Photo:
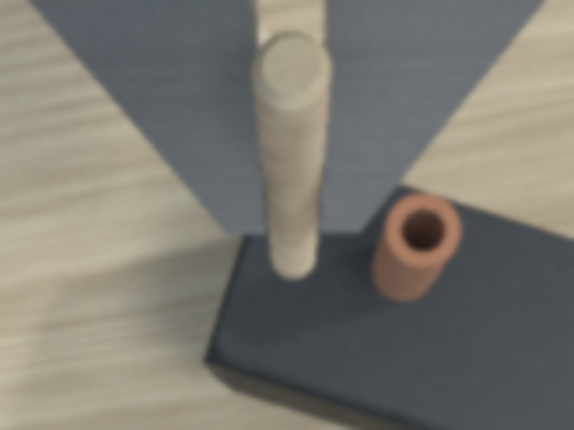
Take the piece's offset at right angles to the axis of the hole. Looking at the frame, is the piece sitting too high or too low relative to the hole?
Too low
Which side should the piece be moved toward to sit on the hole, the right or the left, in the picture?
right
